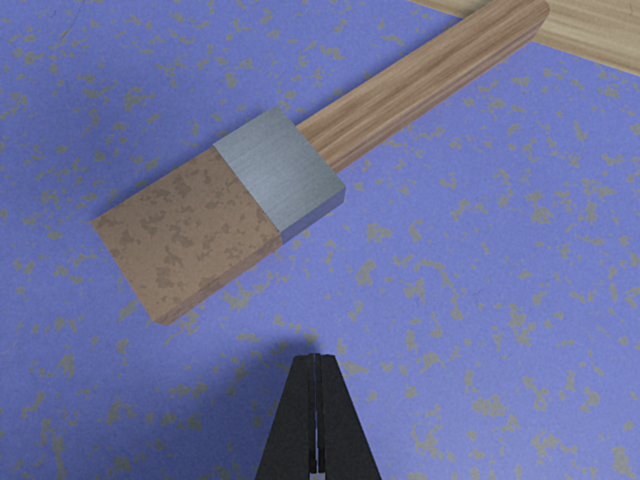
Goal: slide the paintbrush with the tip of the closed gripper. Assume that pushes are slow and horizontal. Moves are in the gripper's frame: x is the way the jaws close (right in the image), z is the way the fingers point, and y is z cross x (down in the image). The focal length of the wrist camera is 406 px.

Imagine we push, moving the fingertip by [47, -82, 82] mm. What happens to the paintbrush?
It slides, and turns counterclockwise by about 15° (seen from above).
